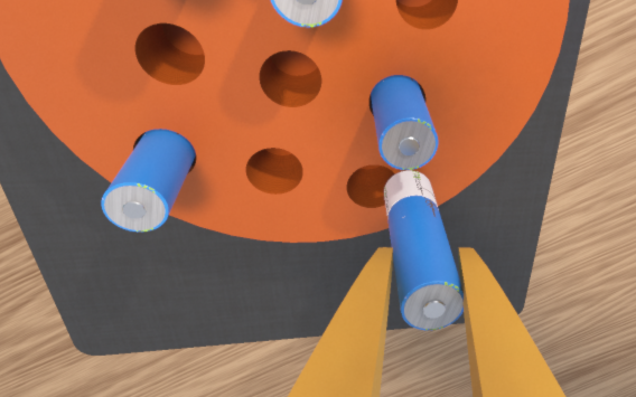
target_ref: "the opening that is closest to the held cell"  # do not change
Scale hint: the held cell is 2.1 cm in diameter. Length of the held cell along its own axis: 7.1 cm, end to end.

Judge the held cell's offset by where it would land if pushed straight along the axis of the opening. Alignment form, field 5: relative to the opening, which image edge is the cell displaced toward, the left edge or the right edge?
Right edge

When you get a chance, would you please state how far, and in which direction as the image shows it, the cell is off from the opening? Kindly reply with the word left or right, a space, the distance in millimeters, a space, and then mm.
right 14.9 mm

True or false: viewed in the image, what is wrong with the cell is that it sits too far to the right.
True

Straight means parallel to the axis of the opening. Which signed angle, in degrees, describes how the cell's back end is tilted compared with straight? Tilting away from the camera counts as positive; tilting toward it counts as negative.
-2.9°
